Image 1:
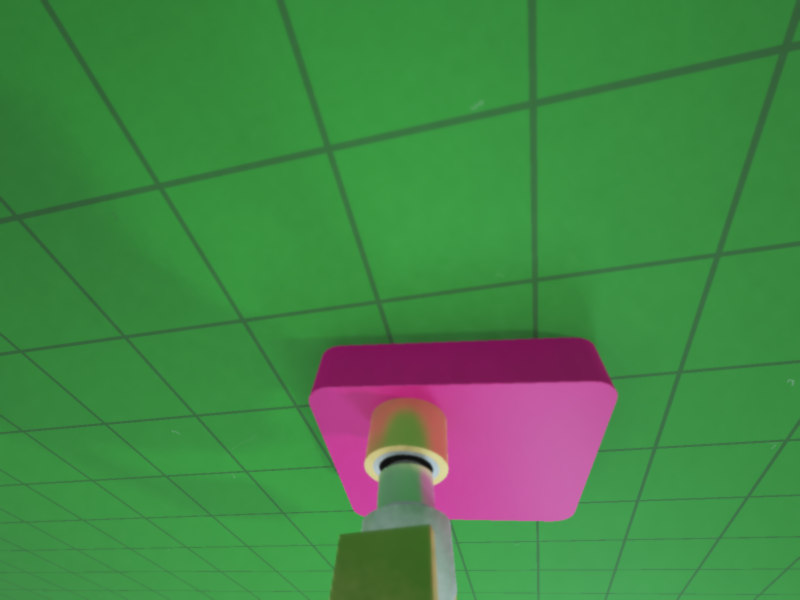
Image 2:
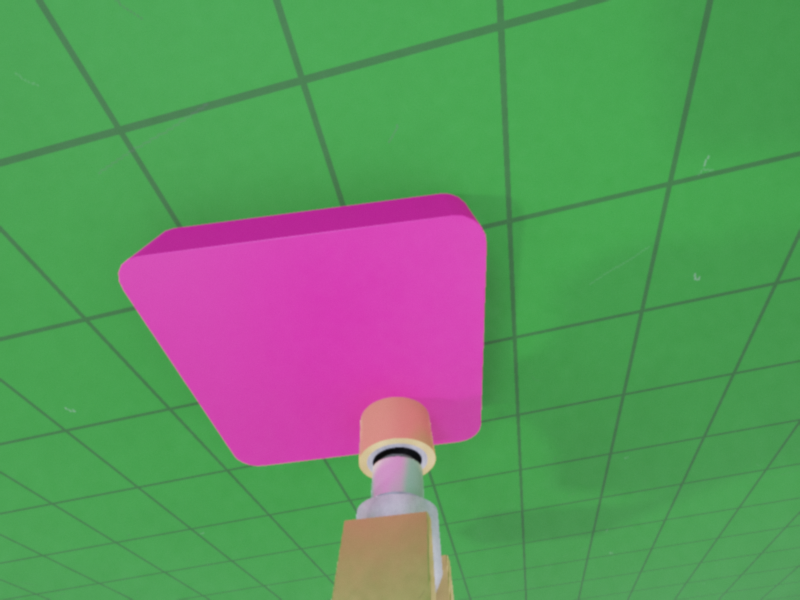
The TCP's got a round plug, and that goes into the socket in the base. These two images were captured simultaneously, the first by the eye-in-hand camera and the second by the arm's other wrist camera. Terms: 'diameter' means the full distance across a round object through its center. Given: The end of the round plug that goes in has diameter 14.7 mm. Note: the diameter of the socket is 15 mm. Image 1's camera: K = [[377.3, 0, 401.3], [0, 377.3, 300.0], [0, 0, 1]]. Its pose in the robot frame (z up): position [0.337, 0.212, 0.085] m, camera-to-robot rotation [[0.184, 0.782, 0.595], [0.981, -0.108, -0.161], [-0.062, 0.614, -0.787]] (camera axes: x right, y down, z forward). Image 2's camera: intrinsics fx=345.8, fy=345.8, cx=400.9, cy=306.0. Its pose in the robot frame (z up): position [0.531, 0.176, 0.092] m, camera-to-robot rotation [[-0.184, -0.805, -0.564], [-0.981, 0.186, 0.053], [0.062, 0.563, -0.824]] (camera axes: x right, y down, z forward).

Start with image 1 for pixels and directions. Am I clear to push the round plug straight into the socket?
No. Swing the round plug's rear end 3.5° left, pivoting on its leading end. Then guide it straight in.
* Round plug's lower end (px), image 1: (405, 470)
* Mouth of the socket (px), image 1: (406, 468)
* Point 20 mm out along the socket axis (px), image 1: (401, 551)
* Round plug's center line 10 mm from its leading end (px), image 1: (406, 508)
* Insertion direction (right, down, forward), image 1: [0.06, -0.61, 0.79]
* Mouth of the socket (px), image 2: (397, 461)
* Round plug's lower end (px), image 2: (397, 463)
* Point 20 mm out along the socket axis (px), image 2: (401, 535)
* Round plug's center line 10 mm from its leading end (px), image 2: (397, 497)
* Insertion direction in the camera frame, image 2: [-0.06, -0.56, 0.82]
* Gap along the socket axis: 0.5 mm
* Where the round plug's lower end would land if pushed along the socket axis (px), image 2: (397, 461)
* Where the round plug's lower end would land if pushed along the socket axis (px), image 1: (405, 468)
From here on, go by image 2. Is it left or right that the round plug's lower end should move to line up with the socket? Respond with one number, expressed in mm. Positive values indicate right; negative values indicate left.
-0.1
